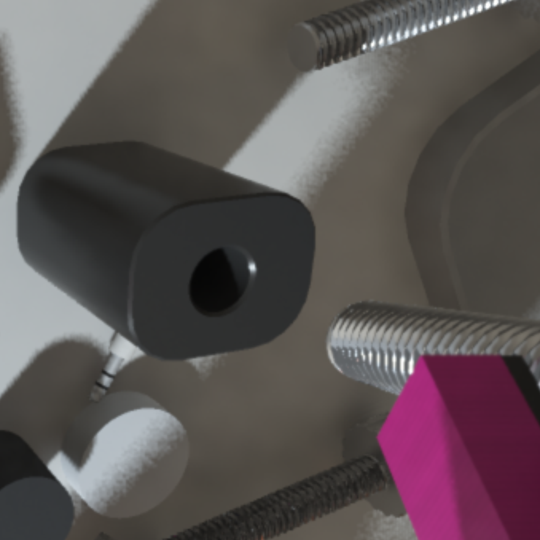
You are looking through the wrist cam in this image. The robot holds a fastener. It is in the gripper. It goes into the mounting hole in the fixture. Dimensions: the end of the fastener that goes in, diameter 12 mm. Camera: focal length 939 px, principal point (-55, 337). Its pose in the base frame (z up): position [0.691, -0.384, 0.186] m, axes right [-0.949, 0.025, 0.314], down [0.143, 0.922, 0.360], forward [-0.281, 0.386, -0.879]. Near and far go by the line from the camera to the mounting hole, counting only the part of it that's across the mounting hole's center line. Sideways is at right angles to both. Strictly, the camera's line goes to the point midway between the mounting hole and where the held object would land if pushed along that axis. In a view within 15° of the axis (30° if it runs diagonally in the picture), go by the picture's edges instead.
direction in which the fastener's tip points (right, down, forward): [0.04, -0.09, 1.00]

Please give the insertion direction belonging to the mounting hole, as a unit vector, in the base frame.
[0.00, 0.00, -1.00]

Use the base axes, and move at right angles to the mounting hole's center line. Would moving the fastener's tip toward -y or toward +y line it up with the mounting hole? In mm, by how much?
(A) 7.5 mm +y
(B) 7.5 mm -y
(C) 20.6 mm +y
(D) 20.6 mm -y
A
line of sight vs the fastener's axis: 22°

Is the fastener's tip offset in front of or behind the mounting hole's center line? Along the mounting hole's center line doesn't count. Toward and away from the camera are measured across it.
in front

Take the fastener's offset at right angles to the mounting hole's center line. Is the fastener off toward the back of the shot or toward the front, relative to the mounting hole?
Toward the front
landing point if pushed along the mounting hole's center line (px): (187, 249)

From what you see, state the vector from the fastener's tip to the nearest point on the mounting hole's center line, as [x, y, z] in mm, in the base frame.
[-8.3, 7.5, 0.0]
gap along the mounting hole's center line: 47.3 mm
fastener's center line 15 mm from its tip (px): (413, 351)

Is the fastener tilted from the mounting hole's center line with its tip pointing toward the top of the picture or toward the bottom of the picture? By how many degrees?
down, 5°
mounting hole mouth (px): (222, 281)

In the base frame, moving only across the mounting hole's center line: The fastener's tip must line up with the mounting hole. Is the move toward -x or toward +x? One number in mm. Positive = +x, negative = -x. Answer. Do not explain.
-8.3
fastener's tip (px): (365, 340)

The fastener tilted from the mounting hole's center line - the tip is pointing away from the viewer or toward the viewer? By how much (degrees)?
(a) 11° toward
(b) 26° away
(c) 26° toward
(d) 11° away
b

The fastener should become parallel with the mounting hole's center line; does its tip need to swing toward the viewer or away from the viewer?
toward
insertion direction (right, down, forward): [-0.31, -0.36, 0.88]
